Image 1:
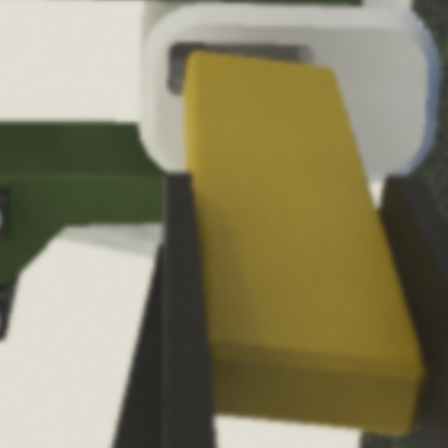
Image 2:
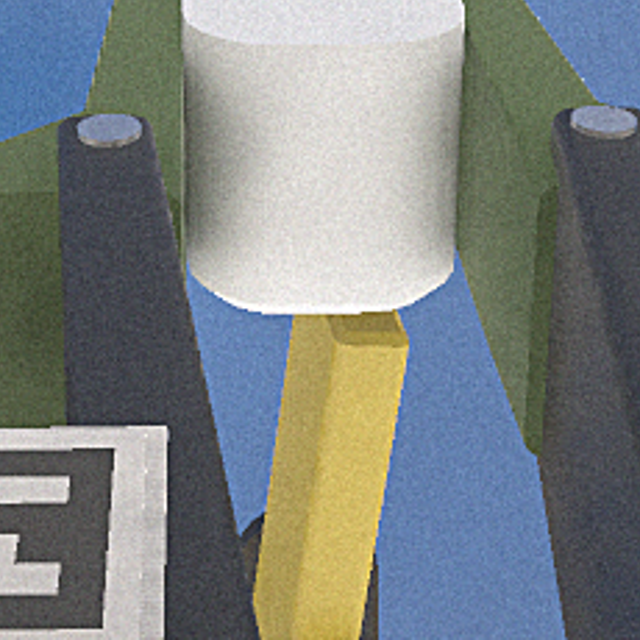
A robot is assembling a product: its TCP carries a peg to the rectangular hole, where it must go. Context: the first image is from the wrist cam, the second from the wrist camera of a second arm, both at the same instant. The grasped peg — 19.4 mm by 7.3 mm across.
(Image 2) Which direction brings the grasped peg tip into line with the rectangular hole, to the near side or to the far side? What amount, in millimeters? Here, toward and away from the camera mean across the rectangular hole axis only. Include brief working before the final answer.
Image 2: tip at (355, 284), rectangular hole at (357, 249)
Image 1: tip at (259, 81), rectangular hole at (240, 70)
Let g be the gap along the axis, d the offset away from image 2's camera, and s the offset to the right in image 2
s ≈ -0.1 mm
In image 2 it looks 3.4 mm out along the axis: 0.87 g - 0.49 d = 3.4
In image 1 it looks 2.0 mm across the axis (right is positive): 0.99 d + 0.15 s = 2.0
Solving: g = 5.1 mm, d = 2.0 mm
=> 2.0 mm to the near side
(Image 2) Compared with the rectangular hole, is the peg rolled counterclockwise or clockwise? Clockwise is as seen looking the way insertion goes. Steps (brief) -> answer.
Across its tip, its midline runs from (328, 283) to (381, 285)
Matched to the rectangular hole, that would run from (327, 281) to (382, 286)
So it's rolled about 6° clockwise
=> Clockwise
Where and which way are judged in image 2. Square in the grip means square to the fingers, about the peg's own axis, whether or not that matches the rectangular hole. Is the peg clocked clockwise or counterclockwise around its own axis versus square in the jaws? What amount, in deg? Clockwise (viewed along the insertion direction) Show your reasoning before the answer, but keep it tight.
Across its tip, its midline runs from (328, 283) to (381, 285)
Square in the fingers, that would run from (327, 281) to (382, 286)
So it's rolled about 6° clockwise
=> 6° clockwise
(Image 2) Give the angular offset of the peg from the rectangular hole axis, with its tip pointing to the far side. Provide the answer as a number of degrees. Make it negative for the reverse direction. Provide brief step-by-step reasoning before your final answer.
Tip at (355, 284)
30 mm back along its center line: (315, 536)
If it were straight, that would be at (350, 535)
The difference has a component of 4.0 px to the near side
At about 6.32 px/mm, that's 4.0 / 6.32 = 0.6 mm
Its back end leans asin(0.6 / 30) = 1° that way, so its tip points to the far side
=> +1
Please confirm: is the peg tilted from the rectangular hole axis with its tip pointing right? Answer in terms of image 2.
Yes
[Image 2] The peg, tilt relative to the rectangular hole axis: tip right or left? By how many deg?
7° right
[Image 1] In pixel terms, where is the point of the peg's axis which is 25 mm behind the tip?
(275, 178)
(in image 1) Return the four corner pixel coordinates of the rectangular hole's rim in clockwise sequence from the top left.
(168, 41), (315, 44), (312, 99), (166, 96)
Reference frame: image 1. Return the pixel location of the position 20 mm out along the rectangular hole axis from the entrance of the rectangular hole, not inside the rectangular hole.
(252, 122)
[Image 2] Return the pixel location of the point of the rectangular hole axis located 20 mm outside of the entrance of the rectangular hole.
(353, 426)
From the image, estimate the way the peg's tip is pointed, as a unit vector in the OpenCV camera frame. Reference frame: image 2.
[0.11, -0.94, -0.32]
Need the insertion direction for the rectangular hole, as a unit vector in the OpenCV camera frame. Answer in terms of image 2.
[-0.01, -0.94, -0.33]
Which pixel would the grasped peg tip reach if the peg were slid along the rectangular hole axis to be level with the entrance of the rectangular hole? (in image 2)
(356, 239)
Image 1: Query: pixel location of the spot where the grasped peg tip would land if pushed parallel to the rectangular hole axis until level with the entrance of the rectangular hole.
(255, 70)
